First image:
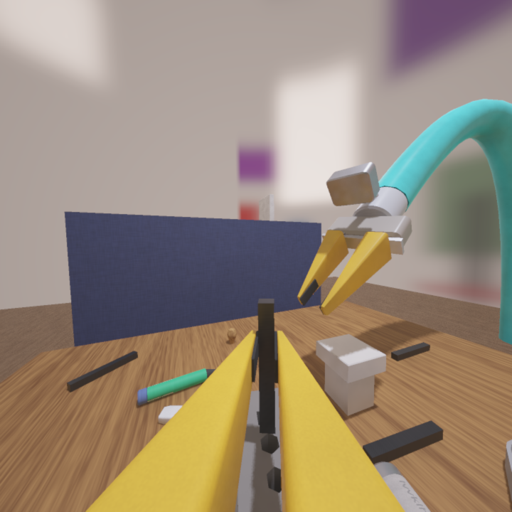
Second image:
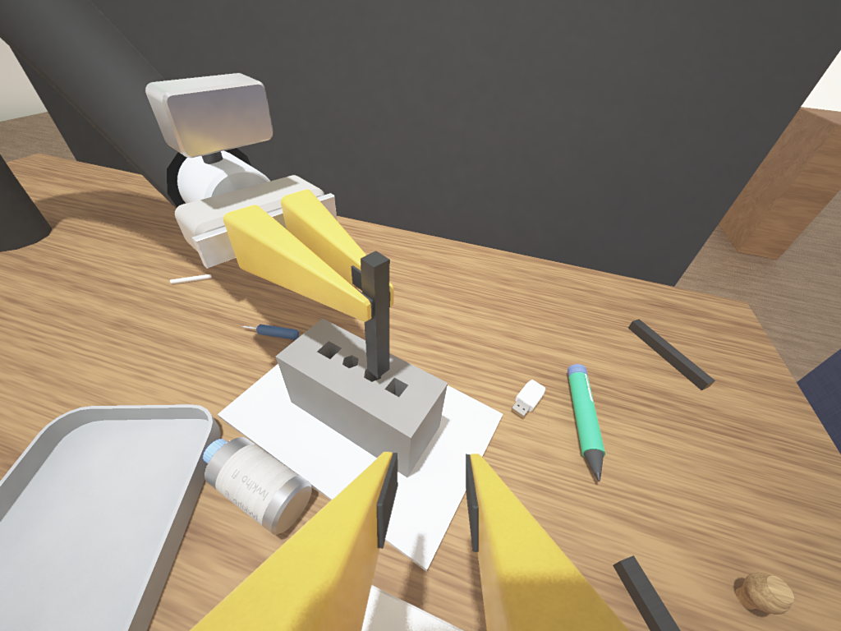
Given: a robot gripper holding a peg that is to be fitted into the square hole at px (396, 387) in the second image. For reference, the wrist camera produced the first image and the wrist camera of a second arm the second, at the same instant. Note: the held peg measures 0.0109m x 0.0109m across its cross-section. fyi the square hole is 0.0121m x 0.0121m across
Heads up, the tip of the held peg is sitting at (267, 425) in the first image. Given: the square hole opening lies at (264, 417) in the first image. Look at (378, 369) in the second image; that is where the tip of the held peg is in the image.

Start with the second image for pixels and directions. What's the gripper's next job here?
Turn the peg 13° counterclockwise, as seen from its tail end. Move the peg 12.5 mm right and 9.4 mm closer to the camera. Then slide it straight in.
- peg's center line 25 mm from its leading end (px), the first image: (267, 392)
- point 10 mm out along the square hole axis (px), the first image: (264, 405)
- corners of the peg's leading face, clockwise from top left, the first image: (260, 418), (275, 419), (275, 433), (259, 433)
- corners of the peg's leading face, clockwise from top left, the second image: (367, 369), (379, 360), (389, 369), (377, 378)
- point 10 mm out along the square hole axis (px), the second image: (396, 378)
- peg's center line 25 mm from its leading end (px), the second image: (377, 345)
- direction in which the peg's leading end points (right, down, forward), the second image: [-0.06, 0.73, 0.68]
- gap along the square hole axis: 8.1 mm
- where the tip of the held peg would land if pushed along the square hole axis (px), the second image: (378, 376)
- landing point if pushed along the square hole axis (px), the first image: (267, 436)

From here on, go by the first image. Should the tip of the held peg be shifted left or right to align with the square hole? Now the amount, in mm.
2.2 mm left
